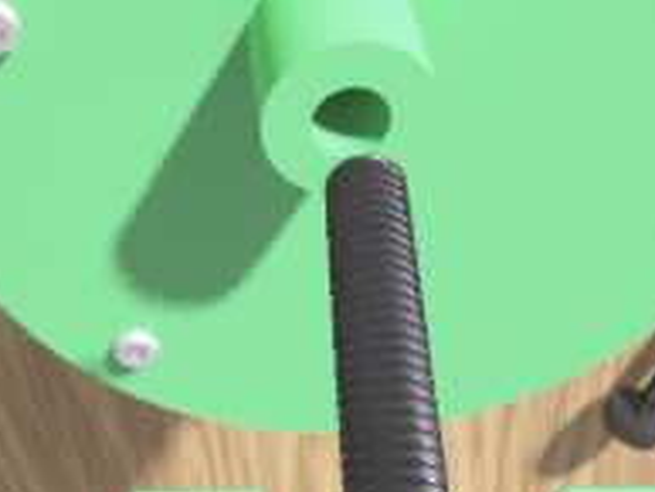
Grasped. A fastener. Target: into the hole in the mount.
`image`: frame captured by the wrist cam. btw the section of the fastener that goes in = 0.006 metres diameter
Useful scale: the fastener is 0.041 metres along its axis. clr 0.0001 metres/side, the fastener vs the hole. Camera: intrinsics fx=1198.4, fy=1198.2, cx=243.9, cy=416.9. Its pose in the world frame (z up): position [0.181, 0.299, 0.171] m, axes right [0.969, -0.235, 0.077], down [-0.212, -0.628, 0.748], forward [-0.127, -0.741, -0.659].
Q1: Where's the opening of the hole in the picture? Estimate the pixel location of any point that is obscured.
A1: (351, 122)
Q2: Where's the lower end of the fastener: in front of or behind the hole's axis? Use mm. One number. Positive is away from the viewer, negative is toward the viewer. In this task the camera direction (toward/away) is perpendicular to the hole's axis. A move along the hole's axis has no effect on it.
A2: -1.2
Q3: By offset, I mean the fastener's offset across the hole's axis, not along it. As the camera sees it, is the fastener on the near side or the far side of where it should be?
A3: the near side
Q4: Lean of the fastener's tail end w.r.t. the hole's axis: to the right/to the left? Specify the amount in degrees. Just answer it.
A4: left, 4.6°
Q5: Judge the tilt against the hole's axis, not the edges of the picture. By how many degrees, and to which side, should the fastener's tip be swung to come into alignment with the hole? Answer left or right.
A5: 4.6 degrees, left
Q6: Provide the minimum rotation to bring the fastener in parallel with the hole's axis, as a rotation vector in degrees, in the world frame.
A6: [1, 5, 0]
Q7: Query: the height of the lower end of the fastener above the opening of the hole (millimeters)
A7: 9.2 mm
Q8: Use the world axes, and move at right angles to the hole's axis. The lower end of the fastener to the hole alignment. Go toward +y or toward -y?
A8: -y
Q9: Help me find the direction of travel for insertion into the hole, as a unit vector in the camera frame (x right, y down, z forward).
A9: [-0.08, -0.75, 0.66]
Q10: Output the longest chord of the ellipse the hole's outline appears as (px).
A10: 83 px
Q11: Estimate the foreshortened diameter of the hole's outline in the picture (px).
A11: 67 px
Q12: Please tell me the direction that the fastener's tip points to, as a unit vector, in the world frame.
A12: [0.08, -0.02, -1.00]
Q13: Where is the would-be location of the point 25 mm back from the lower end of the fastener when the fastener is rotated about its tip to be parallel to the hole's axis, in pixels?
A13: (428, 458)
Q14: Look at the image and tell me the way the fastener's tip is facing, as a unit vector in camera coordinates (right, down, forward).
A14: [0.01, -0.75, 0.66]
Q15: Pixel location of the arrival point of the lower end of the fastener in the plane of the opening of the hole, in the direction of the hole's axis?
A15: (347, 110)
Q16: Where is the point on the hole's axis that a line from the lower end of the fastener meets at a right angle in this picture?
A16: (368, 198)
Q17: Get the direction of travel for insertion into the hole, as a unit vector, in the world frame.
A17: [0.00, 0.00, -1.00]
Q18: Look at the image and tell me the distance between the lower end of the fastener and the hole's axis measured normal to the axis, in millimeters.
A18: 1.2 mm
